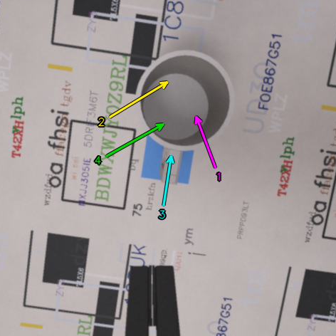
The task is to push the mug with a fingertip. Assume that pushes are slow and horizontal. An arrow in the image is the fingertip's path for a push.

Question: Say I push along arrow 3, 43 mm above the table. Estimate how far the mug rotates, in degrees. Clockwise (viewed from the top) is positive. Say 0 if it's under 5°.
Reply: 0

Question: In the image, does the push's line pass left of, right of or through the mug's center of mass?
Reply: Through it

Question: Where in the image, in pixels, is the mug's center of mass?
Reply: (177, 112)
